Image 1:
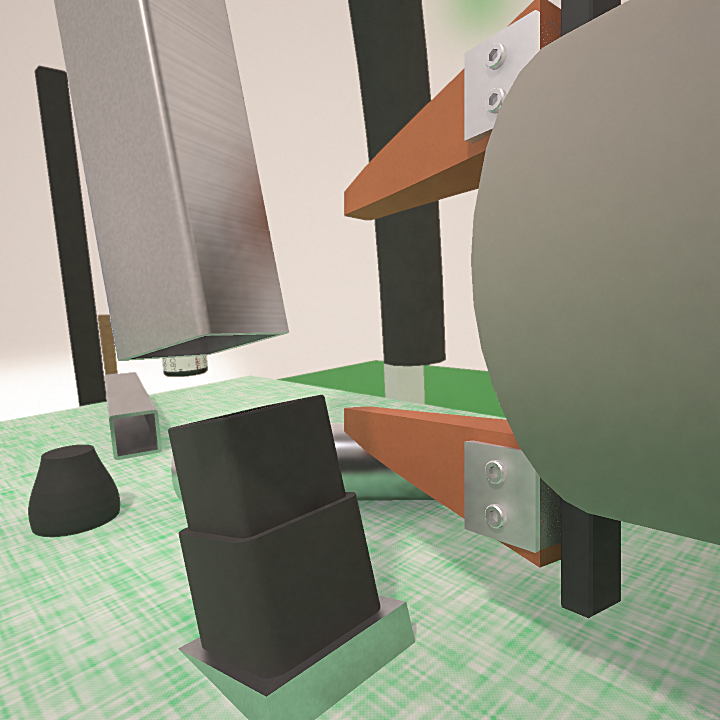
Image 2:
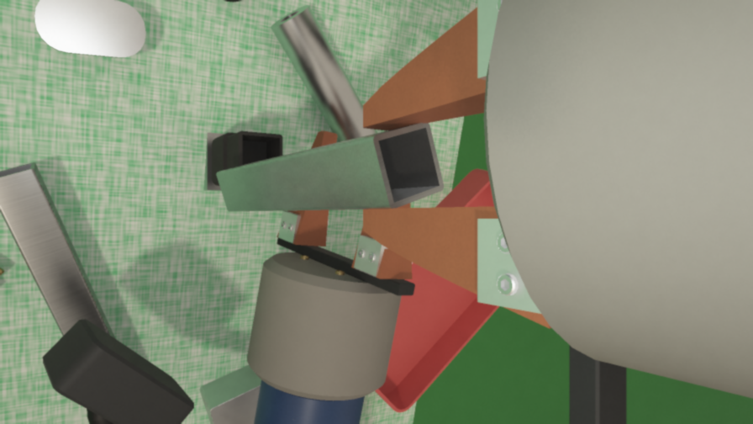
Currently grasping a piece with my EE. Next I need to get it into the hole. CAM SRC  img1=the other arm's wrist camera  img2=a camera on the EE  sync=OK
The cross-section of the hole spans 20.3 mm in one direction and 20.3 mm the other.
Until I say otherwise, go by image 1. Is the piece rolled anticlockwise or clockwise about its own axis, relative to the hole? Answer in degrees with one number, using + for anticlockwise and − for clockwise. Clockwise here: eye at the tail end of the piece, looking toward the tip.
17
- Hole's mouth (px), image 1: [245, 411]
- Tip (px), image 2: [241, 186]
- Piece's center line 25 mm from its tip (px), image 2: [260, 184]
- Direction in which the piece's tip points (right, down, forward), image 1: [0.20, 0.98, -0.05]

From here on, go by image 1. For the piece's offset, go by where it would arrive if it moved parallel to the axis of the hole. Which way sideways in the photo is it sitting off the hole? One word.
left

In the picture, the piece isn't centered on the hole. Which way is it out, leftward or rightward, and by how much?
Leftward, 4 mm
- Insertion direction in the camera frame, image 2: [-0.54, 0.00, 0.84]
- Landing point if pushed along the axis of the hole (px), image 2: [233, 188]
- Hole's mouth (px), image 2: [261, 155]
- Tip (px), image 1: [207, 346]

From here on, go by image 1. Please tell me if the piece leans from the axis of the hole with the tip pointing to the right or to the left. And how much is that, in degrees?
1° left
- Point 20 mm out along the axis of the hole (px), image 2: [275, 151]

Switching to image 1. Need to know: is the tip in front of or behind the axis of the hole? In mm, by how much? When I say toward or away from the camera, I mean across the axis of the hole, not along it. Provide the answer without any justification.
22 mm in front
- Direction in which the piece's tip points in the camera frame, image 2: [-0.56, 0.00, 0.83]

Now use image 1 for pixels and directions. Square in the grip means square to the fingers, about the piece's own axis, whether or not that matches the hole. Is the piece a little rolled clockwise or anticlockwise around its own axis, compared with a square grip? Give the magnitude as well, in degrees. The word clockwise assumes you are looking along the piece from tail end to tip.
17° anticlockwise
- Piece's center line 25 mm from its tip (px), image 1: [179, 197]
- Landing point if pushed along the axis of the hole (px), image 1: [222, 418]
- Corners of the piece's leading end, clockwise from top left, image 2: [215, 172], [254, 162], [265, 200], [228, 212]
